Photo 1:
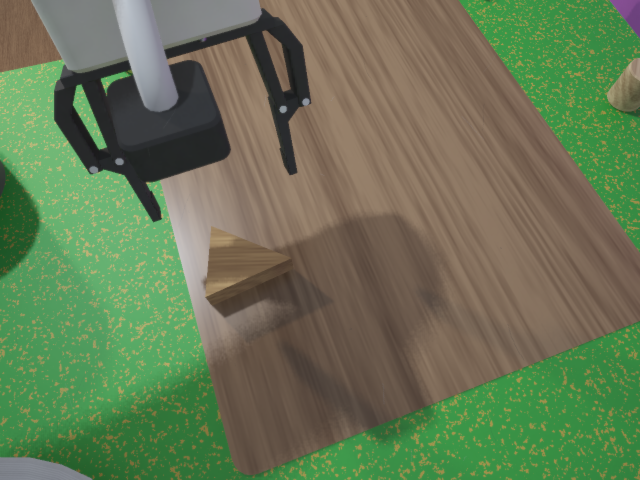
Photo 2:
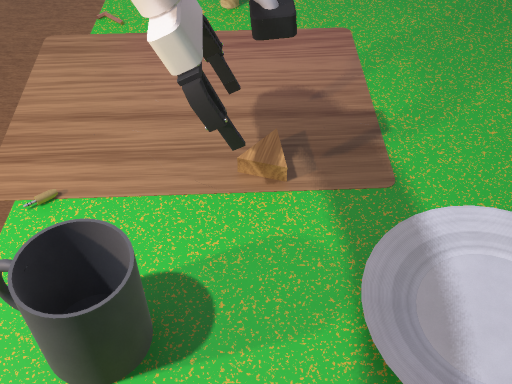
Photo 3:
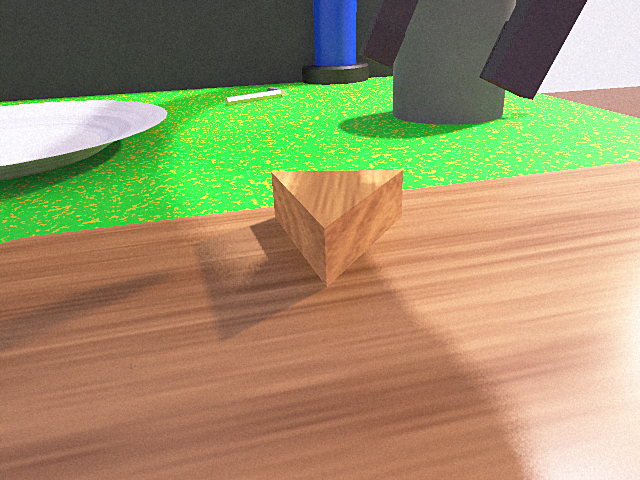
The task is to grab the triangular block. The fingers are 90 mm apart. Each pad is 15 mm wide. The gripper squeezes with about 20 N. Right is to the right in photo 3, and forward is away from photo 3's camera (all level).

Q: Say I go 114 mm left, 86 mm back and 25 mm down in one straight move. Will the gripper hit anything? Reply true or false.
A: false
